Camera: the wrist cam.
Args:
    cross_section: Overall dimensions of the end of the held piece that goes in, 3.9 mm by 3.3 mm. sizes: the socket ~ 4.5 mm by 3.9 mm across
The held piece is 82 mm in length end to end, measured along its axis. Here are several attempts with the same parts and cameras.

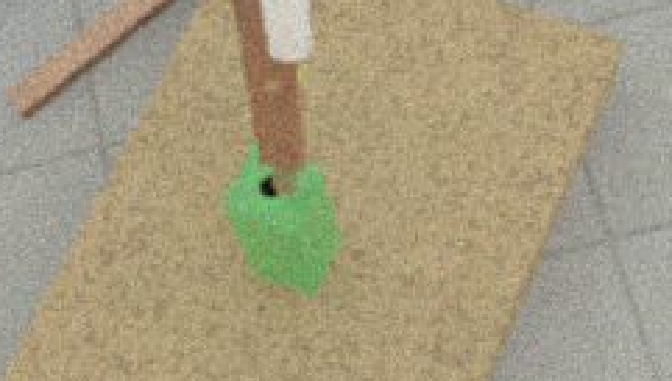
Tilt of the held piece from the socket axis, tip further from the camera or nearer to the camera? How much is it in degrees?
5 degrees further

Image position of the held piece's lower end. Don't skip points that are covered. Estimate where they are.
(286, 186)

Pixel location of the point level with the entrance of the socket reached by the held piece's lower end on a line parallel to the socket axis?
(288, 193)

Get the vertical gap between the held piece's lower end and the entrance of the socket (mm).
3

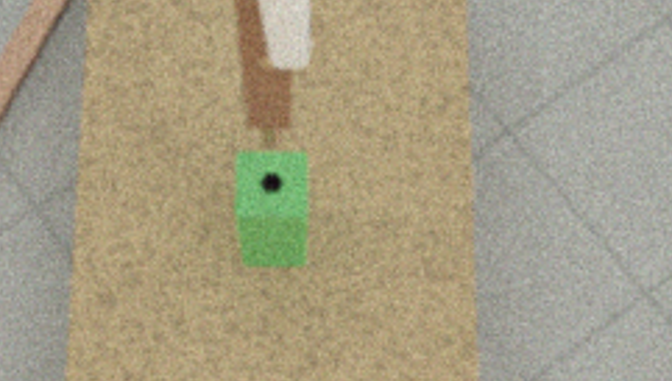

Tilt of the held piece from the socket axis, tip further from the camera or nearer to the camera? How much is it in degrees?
6 degrees further

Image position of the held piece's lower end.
(270, 141)

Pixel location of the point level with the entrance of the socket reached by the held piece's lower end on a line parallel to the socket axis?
(273, 191)

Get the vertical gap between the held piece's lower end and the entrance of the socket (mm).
23

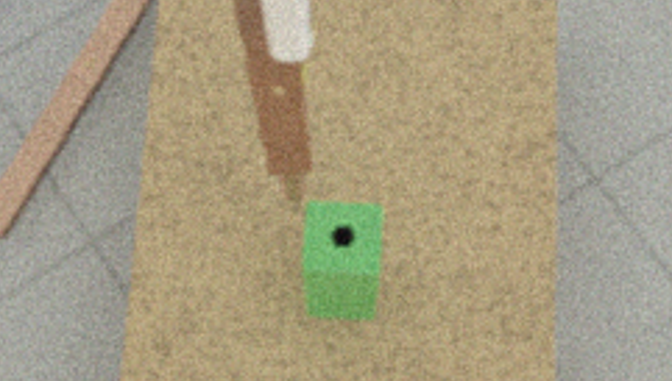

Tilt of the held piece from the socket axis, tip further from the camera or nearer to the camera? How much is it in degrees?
1 degree nearer

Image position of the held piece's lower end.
(295, 193)

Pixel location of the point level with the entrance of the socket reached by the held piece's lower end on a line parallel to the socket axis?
(297, 216)

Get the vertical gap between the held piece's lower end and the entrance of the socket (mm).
11

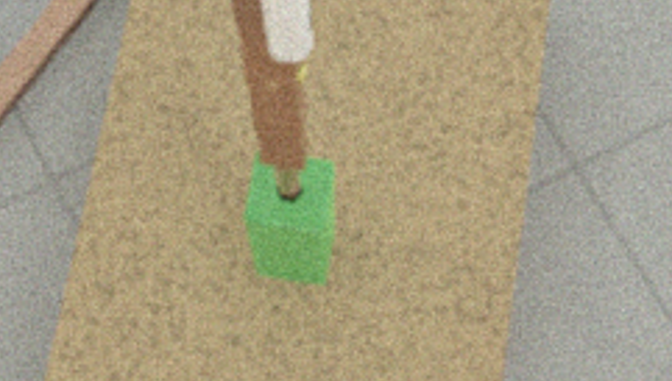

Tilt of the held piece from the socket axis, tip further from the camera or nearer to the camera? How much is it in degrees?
0 degrees

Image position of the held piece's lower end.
(288, 186)

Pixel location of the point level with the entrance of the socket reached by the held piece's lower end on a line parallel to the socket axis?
(289, 190)

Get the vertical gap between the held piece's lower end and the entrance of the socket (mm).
2

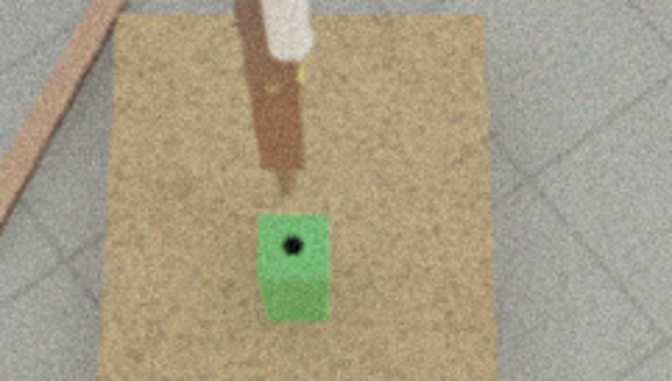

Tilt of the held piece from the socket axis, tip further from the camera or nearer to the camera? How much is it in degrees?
0 degrees

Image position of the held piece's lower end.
(286, 188)

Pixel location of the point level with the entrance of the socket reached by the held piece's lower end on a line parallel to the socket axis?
(292, 245)

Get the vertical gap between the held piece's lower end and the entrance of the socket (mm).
30

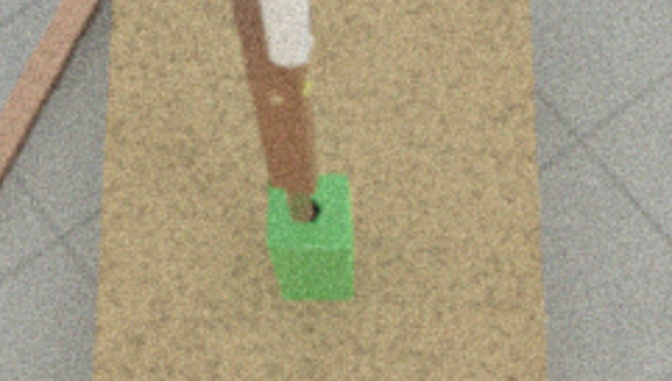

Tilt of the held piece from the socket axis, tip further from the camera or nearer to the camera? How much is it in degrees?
4 degrees nearer

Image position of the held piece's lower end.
(301, 214)

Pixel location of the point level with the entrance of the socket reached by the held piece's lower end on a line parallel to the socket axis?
(301, 215)

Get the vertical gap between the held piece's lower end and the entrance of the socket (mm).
0
